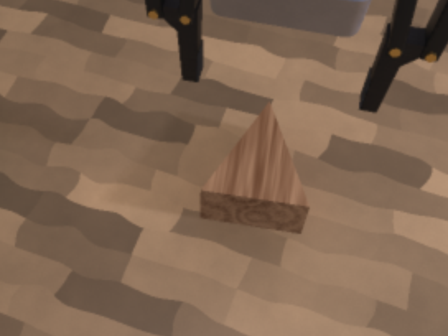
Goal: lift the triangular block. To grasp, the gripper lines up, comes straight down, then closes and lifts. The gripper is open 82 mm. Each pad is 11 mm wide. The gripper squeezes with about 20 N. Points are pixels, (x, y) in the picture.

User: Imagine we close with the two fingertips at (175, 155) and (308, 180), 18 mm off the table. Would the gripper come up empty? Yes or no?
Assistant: No
